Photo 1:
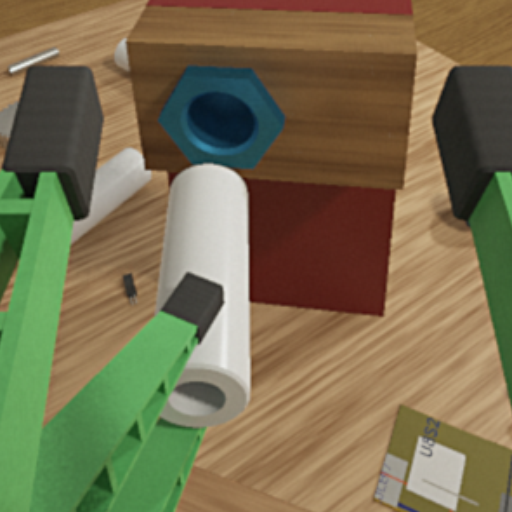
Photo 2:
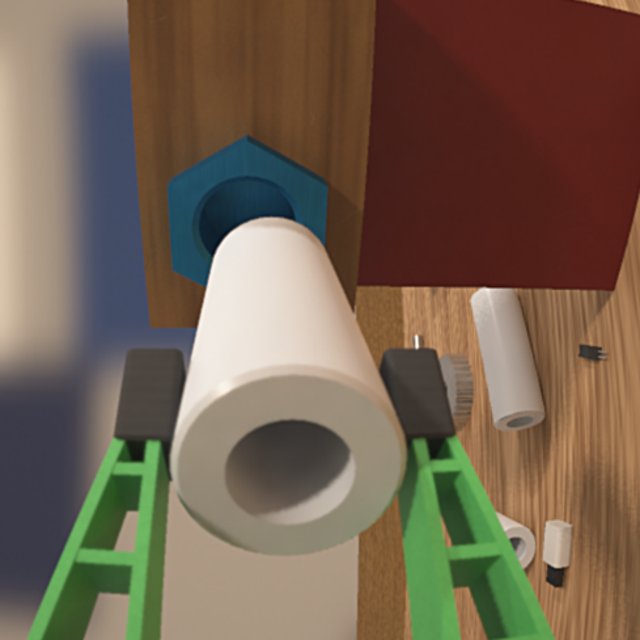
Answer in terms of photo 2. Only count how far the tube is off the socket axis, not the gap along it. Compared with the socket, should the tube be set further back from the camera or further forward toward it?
Further back
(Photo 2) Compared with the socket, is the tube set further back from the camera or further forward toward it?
Further forward
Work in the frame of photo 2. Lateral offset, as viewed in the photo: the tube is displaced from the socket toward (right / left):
Right
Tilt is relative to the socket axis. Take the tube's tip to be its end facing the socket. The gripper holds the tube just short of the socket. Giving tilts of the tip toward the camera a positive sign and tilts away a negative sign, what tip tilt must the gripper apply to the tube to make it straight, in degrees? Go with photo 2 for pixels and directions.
+9.1°
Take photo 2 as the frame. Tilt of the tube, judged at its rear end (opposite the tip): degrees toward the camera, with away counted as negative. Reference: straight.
9.1°
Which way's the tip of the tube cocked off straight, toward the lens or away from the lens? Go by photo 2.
Away
